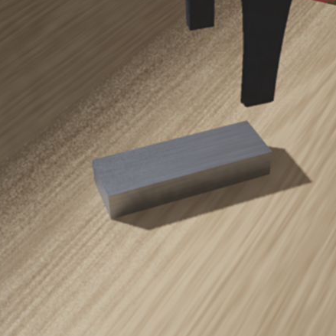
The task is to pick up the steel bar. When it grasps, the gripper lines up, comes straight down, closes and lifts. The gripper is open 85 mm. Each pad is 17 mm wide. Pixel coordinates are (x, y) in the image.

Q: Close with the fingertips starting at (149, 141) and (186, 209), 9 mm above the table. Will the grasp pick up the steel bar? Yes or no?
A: Yes
